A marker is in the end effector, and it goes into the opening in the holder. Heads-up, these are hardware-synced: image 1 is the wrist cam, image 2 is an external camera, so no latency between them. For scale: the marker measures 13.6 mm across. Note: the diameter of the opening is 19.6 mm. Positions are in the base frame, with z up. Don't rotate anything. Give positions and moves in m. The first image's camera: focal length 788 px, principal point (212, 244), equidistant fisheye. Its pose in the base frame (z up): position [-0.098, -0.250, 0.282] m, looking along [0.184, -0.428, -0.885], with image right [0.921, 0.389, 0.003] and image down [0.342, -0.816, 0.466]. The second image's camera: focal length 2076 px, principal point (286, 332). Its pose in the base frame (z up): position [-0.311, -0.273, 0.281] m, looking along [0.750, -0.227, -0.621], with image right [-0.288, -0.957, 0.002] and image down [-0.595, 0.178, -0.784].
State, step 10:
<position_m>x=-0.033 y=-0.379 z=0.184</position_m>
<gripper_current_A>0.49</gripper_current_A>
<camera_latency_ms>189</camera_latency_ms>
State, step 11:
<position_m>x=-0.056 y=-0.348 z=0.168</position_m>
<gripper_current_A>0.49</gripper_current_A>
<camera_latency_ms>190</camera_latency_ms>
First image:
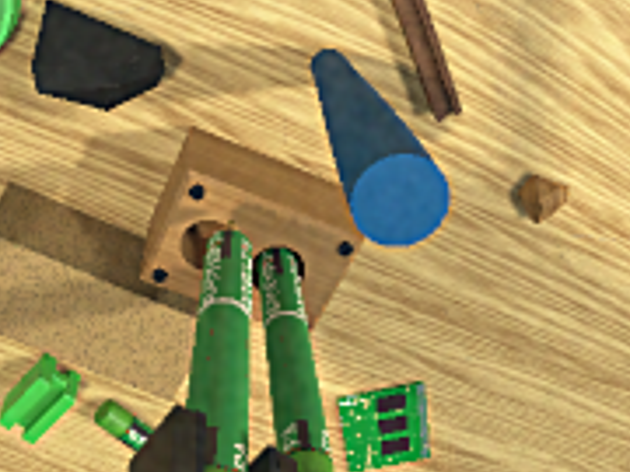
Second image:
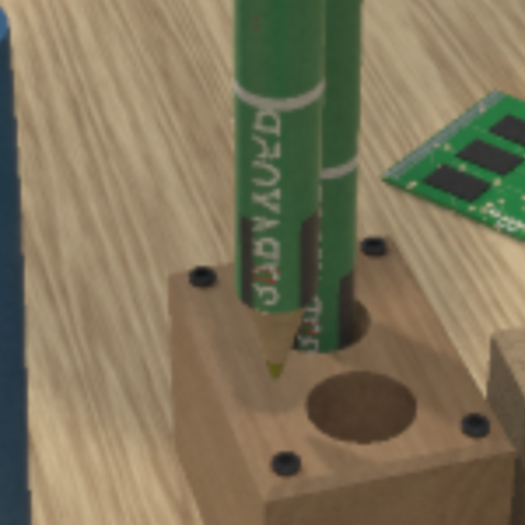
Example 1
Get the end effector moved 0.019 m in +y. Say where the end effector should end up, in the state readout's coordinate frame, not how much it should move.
x=-0.056 y=-0.329 z=0.168

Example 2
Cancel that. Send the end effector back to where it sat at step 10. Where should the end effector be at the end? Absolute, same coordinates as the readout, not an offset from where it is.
x=-0.033 y=-0.379 z=0.184

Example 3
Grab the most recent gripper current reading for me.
0.49 A
